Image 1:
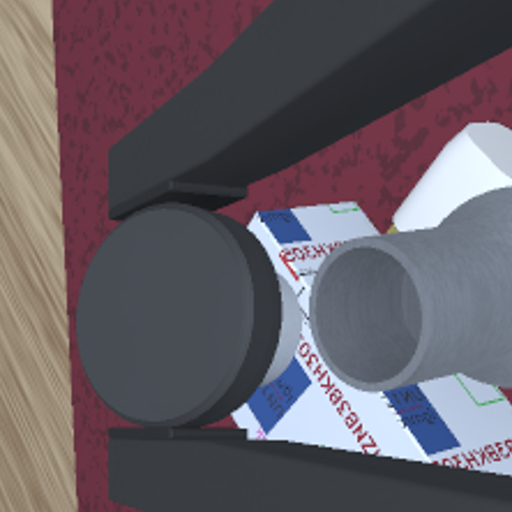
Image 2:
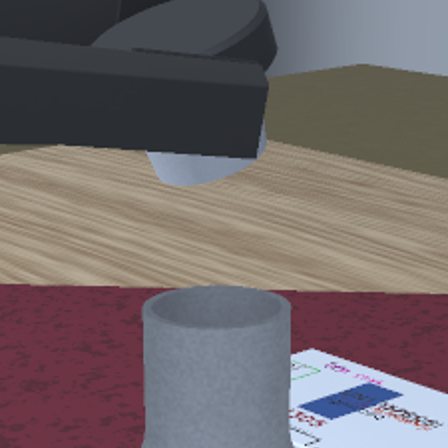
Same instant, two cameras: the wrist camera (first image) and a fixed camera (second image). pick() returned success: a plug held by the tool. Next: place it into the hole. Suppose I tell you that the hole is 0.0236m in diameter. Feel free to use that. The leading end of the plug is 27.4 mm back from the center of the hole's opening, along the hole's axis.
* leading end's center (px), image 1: (246, 327)
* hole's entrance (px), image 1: (365, 315)
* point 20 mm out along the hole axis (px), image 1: (278, 332)
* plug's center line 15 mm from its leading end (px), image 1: (189, 320)
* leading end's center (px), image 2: (211, 157)
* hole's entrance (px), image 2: (216, 306)
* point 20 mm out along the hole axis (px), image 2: (216, 197)
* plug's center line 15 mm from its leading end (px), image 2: (187, 77)
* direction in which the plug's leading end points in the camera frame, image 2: [0.29, 0.80, 0.52]
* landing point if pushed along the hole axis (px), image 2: (212, 309)
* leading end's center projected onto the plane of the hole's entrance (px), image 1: (368, 305)
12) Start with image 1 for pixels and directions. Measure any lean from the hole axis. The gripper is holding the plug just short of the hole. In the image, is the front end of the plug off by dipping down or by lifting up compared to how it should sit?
down
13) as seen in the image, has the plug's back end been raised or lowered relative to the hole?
it's been raised.
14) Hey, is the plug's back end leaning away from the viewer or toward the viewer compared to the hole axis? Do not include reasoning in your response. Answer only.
toward
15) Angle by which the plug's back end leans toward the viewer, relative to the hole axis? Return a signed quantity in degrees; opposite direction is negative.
17.4
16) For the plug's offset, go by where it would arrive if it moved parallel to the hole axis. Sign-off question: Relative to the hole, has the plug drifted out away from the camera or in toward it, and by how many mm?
In toward the camera, 1.0 mm
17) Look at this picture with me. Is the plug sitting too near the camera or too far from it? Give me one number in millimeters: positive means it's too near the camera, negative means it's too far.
+1.0 mm
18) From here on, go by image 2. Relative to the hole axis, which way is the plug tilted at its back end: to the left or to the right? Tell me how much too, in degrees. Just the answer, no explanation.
15.6° left
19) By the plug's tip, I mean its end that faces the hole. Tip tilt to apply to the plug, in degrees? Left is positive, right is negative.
+15.6°
